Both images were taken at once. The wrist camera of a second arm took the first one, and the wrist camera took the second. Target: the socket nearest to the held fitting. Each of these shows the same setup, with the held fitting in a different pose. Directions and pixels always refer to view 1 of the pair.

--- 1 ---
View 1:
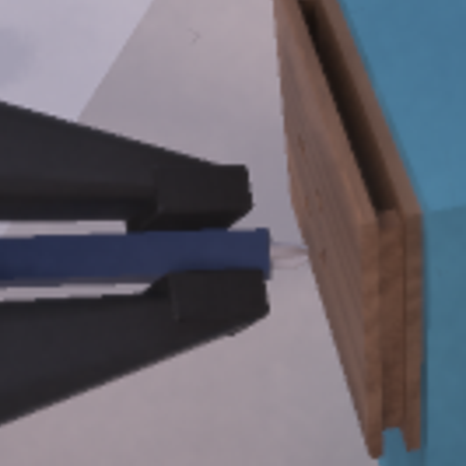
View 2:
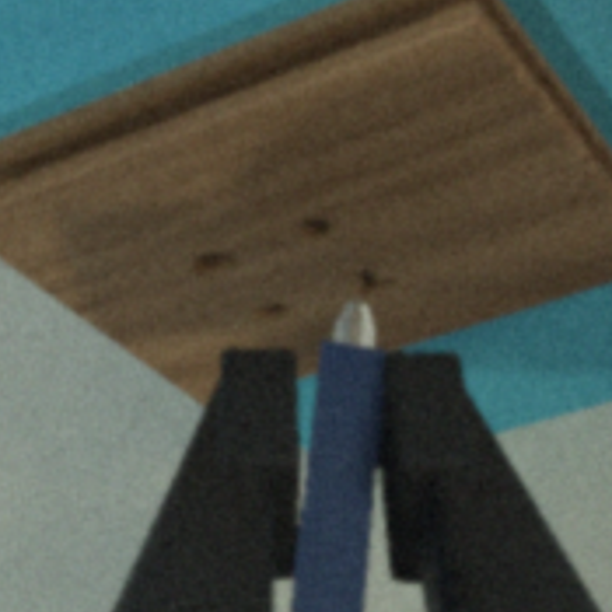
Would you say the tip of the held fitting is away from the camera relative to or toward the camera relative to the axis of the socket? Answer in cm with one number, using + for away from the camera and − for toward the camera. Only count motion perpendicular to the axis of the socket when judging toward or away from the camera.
0.1

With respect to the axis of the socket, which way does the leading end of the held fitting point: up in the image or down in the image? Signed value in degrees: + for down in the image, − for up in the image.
9
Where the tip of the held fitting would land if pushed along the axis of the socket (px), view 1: (321, 250)
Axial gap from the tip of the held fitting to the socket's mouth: 0.2 cm

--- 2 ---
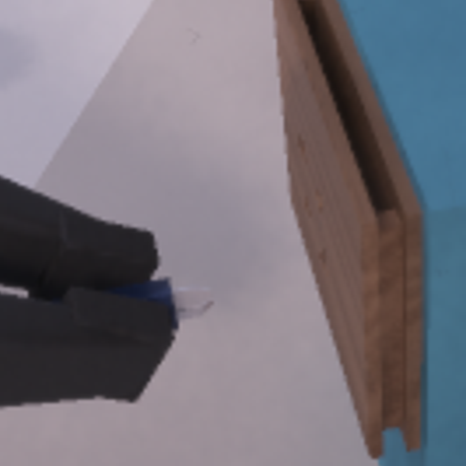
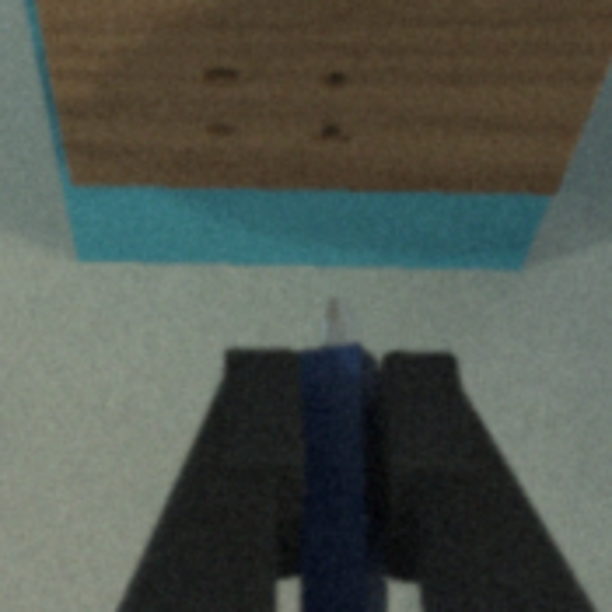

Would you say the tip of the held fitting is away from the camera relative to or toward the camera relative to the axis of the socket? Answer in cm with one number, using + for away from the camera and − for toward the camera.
0.2

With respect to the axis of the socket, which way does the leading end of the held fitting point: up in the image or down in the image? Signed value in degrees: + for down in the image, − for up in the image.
0
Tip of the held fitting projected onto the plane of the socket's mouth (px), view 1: (325, 273)
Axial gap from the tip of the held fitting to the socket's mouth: 1.7 cm
